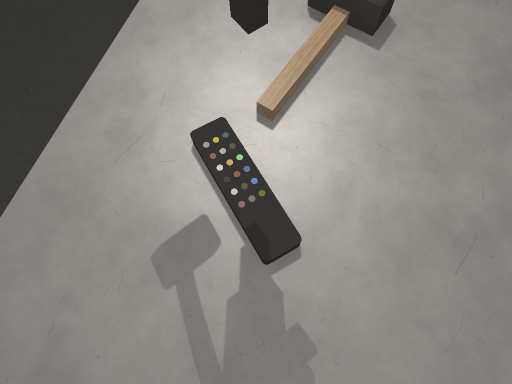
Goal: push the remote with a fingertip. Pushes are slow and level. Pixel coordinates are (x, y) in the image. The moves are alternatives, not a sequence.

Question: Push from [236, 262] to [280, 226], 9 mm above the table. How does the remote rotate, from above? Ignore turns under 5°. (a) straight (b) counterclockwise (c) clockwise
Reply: b

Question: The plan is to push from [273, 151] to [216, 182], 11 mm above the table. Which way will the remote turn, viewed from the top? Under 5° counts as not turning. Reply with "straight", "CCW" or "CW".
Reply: CCW

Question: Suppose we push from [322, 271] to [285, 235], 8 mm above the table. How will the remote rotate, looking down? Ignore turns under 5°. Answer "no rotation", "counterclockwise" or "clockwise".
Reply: no rotation

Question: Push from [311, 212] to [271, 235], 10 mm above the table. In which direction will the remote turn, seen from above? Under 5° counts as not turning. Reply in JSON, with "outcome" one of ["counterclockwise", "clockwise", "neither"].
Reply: {"outcome": "clockwise"}

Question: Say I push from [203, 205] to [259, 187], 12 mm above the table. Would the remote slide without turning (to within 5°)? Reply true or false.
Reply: false

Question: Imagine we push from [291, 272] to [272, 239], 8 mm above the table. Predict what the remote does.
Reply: It slides along with almost no turn.

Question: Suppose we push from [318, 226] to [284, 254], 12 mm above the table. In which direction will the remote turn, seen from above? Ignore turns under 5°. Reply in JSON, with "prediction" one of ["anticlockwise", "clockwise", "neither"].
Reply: {"prediction": "clockwise"}

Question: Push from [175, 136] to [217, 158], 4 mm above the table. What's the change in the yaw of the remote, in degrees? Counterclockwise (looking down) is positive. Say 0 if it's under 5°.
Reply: -15

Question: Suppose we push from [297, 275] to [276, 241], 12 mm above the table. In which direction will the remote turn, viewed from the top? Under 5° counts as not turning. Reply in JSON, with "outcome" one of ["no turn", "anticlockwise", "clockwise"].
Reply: {"outcome": "no turn"}

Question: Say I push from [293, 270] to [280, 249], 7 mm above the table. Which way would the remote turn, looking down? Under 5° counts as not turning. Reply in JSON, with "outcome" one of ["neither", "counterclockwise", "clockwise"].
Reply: {"outcome": "neither"}

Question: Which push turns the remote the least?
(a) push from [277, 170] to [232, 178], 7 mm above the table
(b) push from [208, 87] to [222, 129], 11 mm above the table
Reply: (b)

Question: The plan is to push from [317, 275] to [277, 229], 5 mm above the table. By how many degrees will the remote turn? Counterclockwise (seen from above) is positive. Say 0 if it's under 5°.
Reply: 0

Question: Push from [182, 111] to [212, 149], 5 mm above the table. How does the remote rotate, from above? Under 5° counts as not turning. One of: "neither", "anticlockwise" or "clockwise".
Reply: neither
